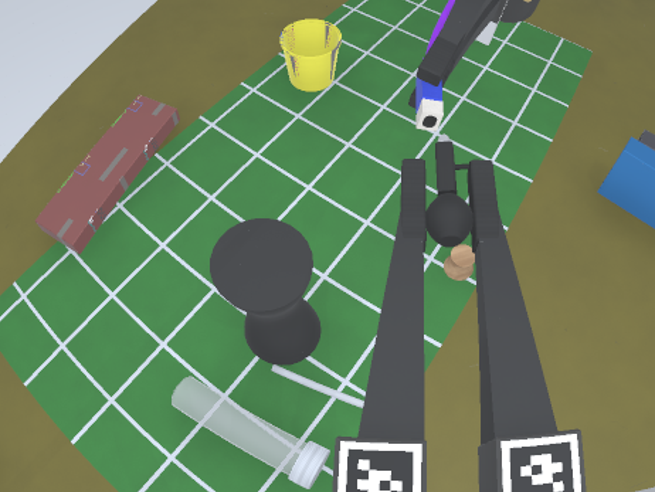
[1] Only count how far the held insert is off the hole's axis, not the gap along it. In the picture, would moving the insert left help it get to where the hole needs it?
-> Yes
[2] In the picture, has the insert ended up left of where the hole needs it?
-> No
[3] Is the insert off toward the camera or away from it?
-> toward
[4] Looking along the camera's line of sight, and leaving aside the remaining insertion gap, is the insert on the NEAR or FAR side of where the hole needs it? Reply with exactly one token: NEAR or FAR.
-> NEAR
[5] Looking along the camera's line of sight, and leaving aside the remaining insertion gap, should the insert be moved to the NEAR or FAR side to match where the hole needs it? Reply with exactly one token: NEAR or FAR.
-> FAR
